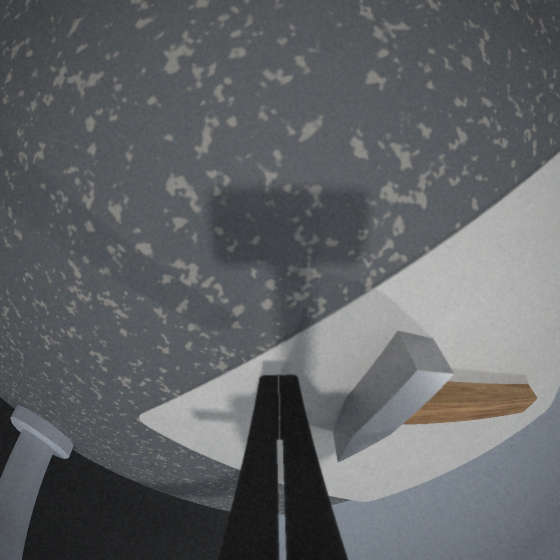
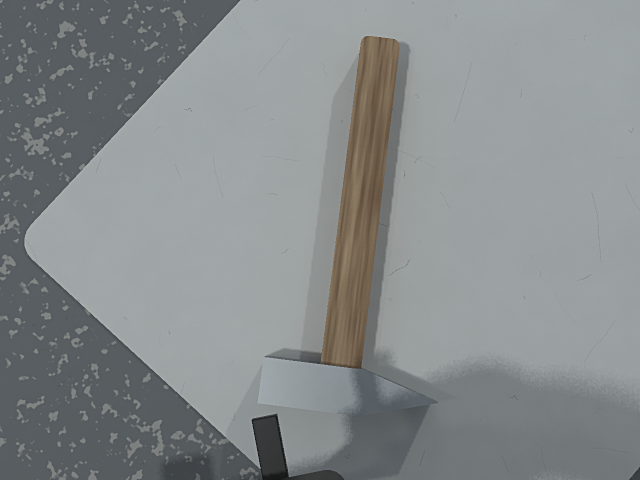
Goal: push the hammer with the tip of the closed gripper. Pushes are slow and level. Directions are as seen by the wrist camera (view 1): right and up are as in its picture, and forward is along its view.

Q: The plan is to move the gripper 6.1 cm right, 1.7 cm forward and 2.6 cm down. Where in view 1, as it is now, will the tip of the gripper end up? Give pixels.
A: [393, 404]

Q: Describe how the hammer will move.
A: It slides along with almost no turn.

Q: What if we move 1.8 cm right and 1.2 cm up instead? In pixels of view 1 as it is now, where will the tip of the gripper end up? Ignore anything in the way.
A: [323, 349]

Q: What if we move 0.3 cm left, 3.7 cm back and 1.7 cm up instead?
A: [267, 369]
